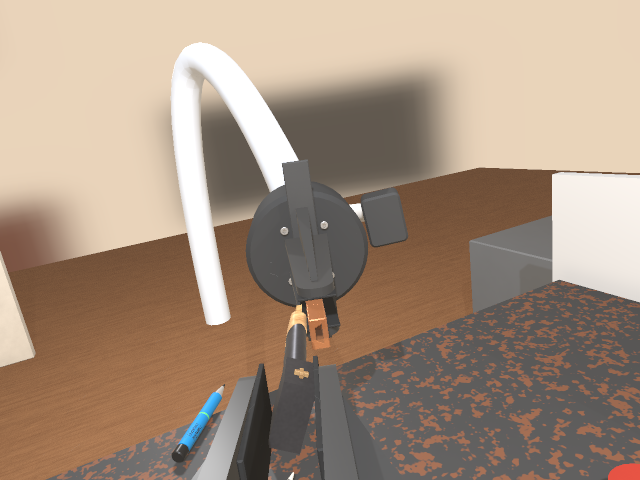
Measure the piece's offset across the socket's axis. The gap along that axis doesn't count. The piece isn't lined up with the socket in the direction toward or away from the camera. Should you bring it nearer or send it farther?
Farther
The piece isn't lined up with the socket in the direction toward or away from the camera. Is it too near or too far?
Too near
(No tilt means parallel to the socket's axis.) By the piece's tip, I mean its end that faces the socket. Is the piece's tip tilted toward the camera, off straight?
No.
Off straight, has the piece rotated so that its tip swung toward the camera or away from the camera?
Away from the camera
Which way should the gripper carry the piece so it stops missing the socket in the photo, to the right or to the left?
It should carry it to the right.
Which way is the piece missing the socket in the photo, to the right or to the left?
It's missing it to the left.
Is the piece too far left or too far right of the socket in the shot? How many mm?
Left, 7 mm
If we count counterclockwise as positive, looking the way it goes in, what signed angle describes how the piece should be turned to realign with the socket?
22°
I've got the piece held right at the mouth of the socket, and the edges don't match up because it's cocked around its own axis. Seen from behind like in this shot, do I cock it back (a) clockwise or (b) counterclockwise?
b
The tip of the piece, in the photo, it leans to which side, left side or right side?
right
